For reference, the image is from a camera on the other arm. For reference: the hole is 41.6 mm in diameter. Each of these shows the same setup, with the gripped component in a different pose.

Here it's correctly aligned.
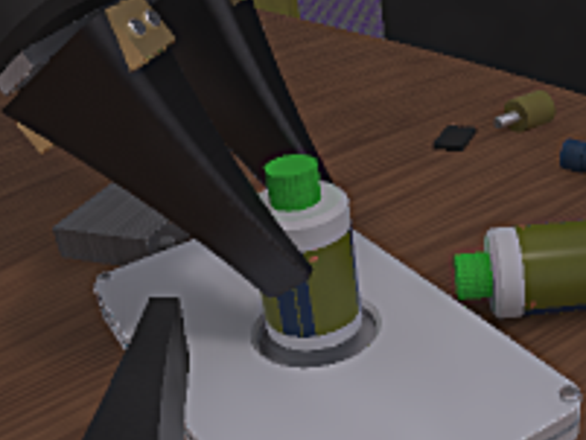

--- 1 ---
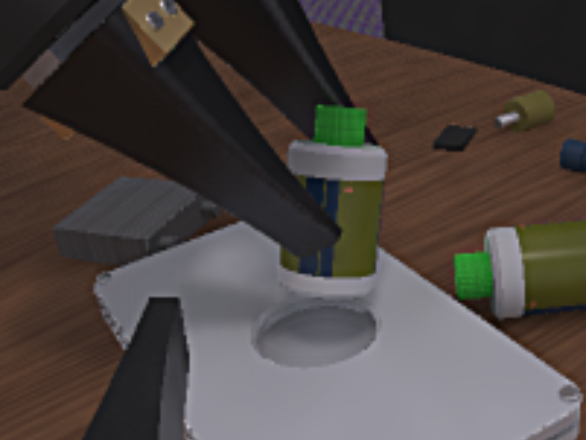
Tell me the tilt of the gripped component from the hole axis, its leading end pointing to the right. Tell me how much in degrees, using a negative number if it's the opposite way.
-13
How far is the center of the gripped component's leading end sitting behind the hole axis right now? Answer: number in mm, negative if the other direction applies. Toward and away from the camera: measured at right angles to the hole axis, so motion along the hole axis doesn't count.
3.9
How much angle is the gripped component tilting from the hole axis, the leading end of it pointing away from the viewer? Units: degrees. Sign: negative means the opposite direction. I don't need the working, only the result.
-17
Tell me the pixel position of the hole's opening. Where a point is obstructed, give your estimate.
x=315, y=326
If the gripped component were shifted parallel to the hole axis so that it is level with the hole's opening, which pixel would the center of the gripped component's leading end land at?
x=330, y=318

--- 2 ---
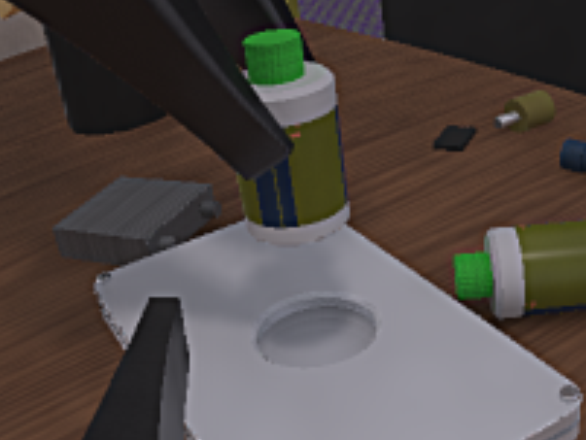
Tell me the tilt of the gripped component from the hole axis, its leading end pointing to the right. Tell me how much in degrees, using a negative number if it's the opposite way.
0
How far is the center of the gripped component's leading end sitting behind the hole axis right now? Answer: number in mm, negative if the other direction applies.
-3.3
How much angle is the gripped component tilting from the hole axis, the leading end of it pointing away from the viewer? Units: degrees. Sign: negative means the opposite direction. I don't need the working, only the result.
0
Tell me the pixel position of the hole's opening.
x=315, y=326
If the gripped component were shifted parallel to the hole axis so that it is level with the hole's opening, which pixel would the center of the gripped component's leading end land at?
x=315, y=332

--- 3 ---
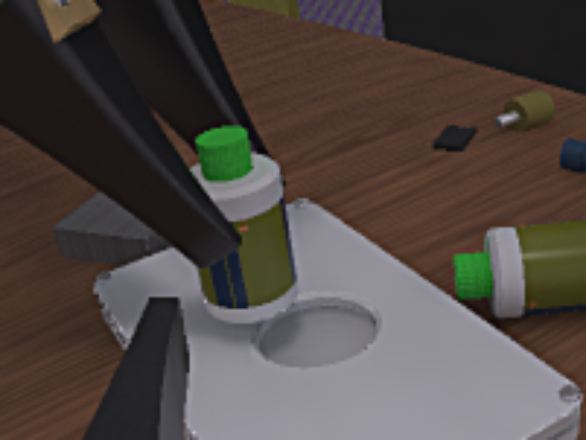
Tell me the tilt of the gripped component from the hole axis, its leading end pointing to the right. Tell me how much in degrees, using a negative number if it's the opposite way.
0
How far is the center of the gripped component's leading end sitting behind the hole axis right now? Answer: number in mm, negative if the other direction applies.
7.7
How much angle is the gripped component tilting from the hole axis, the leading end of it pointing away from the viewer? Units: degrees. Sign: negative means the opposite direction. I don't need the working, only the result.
0
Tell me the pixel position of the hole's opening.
x=315, y=326
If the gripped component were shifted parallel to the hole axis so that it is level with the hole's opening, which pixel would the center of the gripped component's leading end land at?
x=257, y=324

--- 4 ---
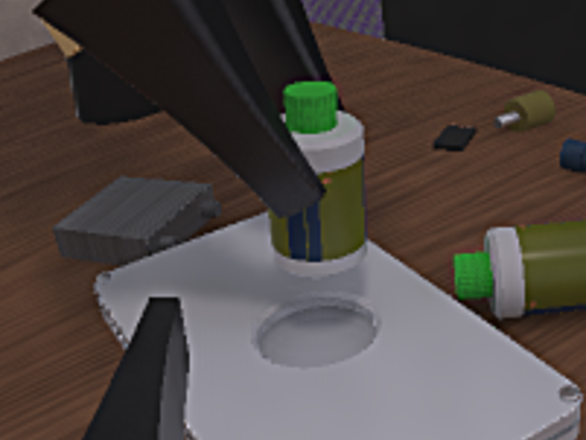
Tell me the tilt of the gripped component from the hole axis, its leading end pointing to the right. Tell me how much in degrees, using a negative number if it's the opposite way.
-4
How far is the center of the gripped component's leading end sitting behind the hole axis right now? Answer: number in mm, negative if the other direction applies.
14.7
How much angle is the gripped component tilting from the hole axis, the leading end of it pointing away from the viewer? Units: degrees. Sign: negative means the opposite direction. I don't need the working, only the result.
1
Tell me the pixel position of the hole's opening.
x=315, y=326
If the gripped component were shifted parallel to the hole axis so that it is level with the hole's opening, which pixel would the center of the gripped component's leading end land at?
x=326, y=301

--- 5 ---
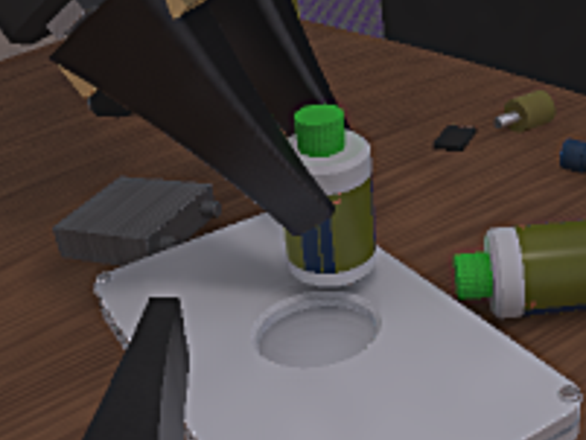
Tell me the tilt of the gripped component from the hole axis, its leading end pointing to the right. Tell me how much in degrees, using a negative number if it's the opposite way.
-2
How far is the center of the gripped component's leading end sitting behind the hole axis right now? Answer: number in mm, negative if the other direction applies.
29.2
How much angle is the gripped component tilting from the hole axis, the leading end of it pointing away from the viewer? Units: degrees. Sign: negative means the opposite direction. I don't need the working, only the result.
5
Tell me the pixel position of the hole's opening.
x=315, y=326
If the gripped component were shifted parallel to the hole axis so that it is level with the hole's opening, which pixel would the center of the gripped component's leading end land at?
x=334, y=279

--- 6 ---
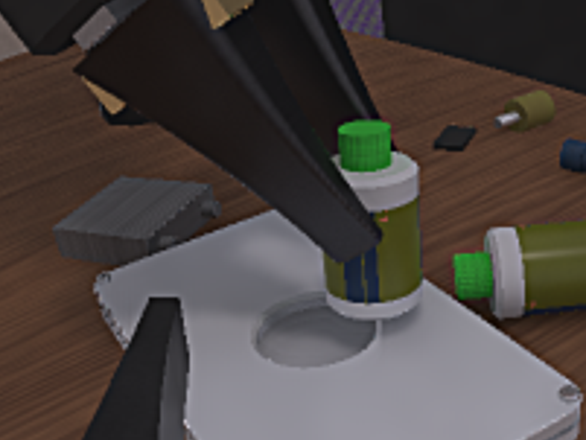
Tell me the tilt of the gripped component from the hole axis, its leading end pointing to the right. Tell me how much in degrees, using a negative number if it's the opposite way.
-2
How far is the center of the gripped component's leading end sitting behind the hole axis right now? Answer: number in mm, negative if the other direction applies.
1.1
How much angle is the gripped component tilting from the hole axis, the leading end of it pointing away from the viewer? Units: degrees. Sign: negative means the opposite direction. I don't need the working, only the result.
-5
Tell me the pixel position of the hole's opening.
x=315, y=326
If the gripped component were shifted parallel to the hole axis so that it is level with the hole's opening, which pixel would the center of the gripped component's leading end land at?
x=376, y=316

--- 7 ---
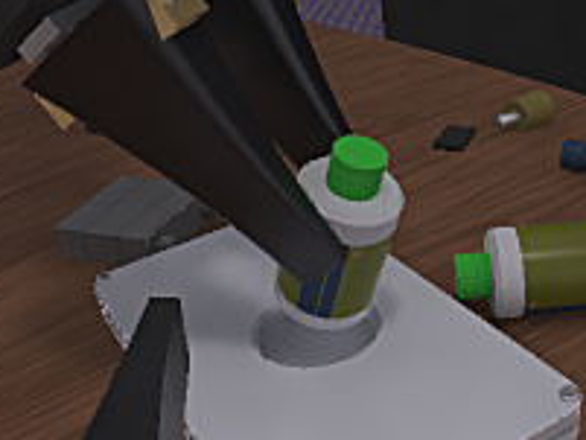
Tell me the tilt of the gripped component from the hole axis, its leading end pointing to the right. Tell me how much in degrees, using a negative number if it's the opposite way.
-16
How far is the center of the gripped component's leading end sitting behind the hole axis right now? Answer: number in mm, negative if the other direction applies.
-1.3
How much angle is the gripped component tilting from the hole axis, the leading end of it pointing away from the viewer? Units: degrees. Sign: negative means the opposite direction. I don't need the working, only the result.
15
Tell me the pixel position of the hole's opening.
x=315, y=326
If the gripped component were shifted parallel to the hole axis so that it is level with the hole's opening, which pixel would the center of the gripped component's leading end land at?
x=325, y=327
